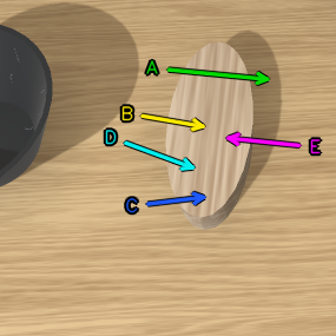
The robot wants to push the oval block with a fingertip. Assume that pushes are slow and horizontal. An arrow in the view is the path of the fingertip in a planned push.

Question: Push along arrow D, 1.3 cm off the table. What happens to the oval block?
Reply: It slides, and turns counterclockwise by about 25° (seen from above).
